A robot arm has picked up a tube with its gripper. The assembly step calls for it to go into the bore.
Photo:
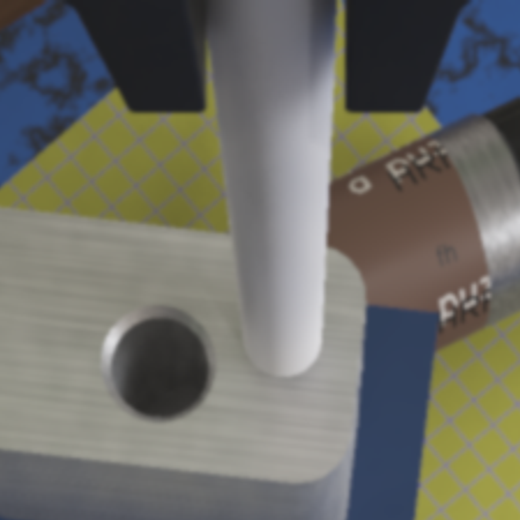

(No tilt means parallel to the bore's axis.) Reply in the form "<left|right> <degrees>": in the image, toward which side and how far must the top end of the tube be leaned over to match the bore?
left 2
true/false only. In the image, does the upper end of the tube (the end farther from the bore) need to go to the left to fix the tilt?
true
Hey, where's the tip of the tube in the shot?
[282, 337]
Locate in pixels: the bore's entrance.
[158, 364]
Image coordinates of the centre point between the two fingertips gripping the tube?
[275, 16]
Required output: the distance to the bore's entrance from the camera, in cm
15.7 cm
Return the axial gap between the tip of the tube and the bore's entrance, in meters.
0.0004
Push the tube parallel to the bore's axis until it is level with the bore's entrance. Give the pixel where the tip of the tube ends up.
[282, 338]
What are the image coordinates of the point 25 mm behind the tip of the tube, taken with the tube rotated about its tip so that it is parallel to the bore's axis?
[271, 237]
